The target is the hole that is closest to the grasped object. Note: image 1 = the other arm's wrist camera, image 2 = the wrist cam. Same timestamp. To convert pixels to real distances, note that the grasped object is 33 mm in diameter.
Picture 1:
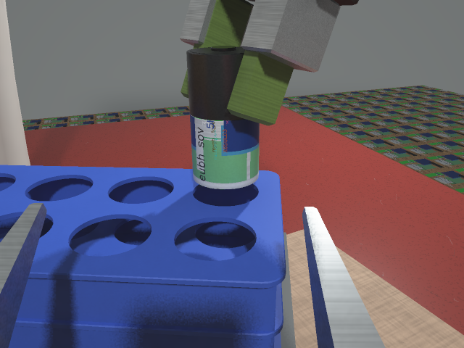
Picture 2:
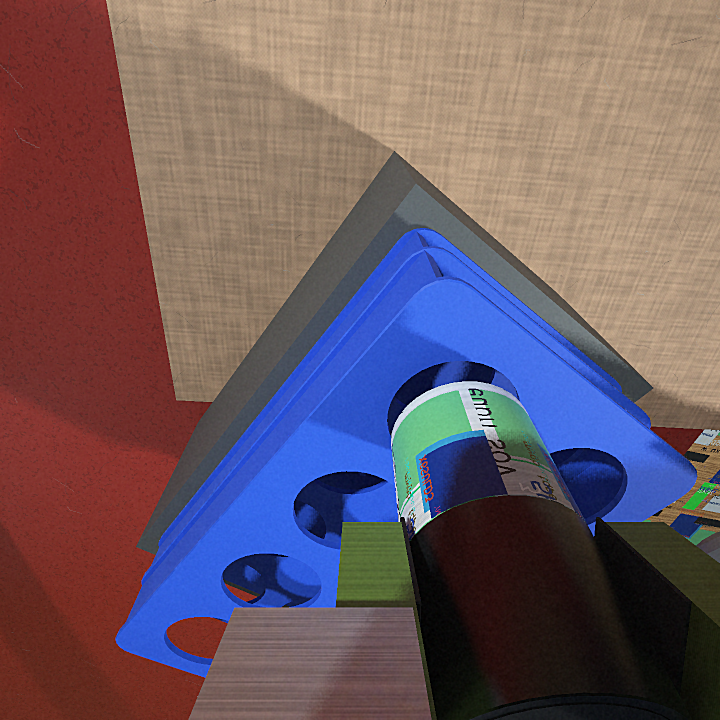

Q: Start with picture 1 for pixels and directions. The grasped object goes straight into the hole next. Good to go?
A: Yes. It's lined up and straight, so slide it straight in.
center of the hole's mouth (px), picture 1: x=225, y=191
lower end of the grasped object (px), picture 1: x=225, y=176
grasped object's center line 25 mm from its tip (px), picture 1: x=225, y=128
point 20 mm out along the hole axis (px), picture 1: x=224, y=154
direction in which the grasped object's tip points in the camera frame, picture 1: [0.01, 0.92, 0.40]
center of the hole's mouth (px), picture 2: x=453, y=418
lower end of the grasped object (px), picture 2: x=459, y=438
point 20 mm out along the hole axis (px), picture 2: x=469, y=474
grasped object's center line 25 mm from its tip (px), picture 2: x=485, y=523
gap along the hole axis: 8 mm
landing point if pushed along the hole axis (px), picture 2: x=453, y=417
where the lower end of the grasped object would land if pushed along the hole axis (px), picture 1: x=226, y=191
